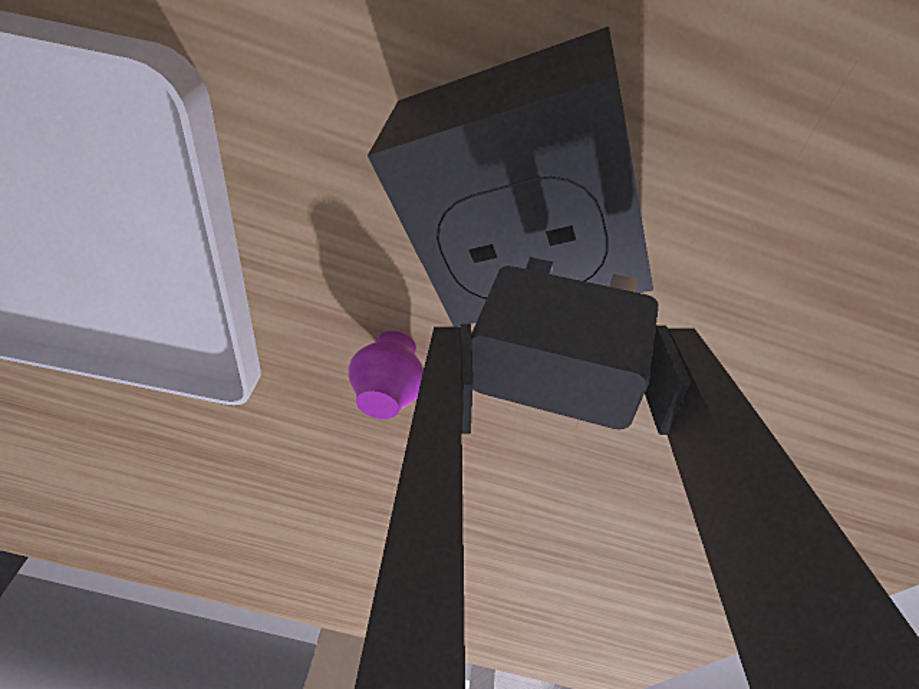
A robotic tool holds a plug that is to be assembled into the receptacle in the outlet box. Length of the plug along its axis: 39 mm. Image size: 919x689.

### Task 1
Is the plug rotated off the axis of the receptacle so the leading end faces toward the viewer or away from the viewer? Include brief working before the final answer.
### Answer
If it were straight, the plug would be seen about 37° from end-on
It's seen about 40° from end-on
Its tail end leans 40 - 37 = 3° away from the viewer, so its leading end points toward the viewer
=> toward

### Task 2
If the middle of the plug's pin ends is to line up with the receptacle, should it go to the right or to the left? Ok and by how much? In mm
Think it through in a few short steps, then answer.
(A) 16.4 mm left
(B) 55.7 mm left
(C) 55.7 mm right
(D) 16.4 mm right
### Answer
Leading end at [581, 272], receptacle at [521, 245]
Gap along the axis ≈ 6.5 mm
Pushed straight in, it lands at [581, 257]
Its miss has a component of 60.9 px to the right
Scale that way ≈ 3.71 px/mm
Offset = 60.9 / 3.71 = 16.4 mm
=> A

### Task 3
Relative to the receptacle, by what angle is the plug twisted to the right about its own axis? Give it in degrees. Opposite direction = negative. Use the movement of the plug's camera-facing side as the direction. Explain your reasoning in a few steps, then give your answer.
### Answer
Across its leading end, its midline runs from [529, 261] to [636, 283]
Matched to the receptacle, that would run from [531, 276] to [637, 267]
So it's rolled about 21° to the right
=> 21

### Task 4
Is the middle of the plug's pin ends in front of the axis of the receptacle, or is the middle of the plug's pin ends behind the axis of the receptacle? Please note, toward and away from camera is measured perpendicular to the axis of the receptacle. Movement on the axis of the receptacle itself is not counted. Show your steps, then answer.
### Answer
Leading end at [581, 272], receptacle at [521, 245]
Gap along the axis ≈ 6.5 mm
Pushed straight in, it lands at [581, 257]
Its miss has a component of 12.4 px away from the viewer
Scale that way ≈ 3.04 px/mm
Offset = 12.4 / 3.04 = 4.1 mm
=> behind

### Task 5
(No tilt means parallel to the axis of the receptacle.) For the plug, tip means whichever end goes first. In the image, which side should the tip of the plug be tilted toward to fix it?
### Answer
Left

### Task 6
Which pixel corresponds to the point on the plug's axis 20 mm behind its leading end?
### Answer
[567, 324]

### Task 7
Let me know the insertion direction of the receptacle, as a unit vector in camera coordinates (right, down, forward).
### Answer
[0.14, -0.70, 0.70]

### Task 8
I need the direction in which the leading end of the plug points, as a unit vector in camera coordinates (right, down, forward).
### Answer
[0.32, -0.71, 0.63]

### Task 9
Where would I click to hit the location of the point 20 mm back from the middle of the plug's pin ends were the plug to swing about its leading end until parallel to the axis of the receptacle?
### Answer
[583, 323]
